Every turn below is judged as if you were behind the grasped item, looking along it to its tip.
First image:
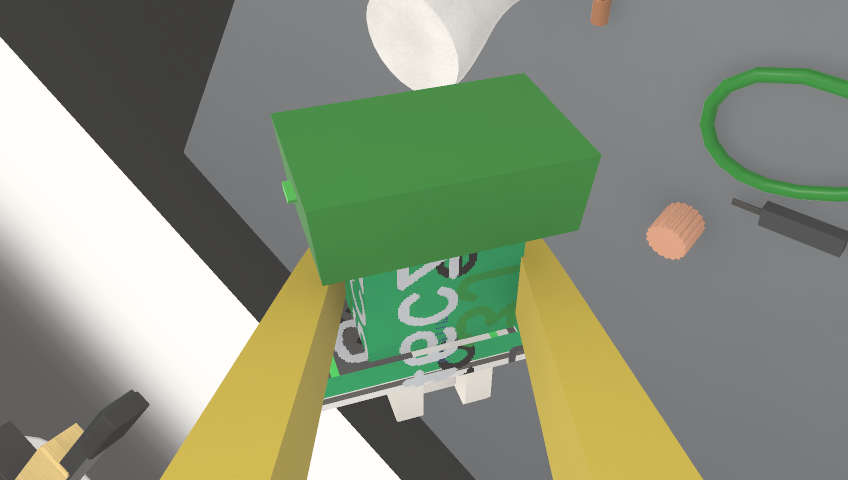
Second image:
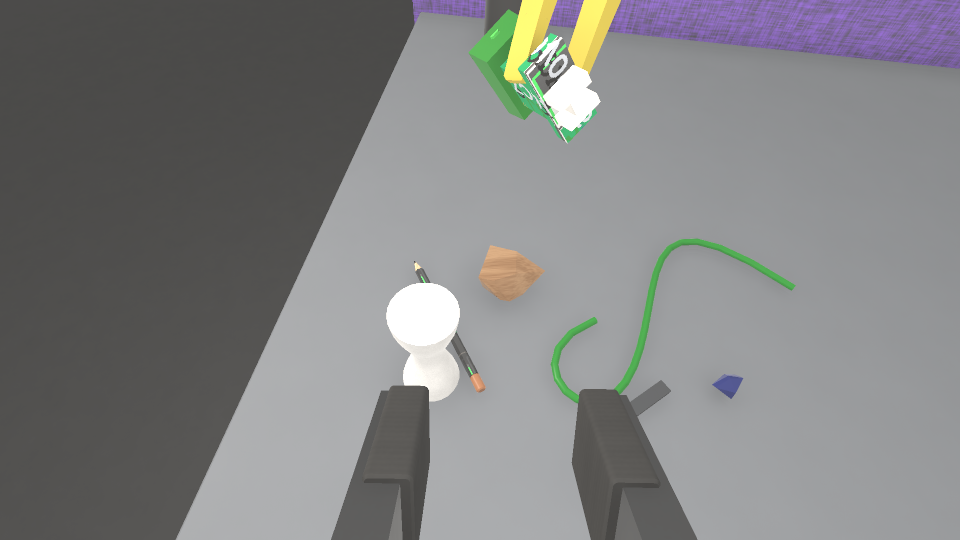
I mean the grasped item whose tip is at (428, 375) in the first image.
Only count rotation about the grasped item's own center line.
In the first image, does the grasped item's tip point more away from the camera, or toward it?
away
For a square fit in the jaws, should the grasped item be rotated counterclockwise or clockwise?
clockwise
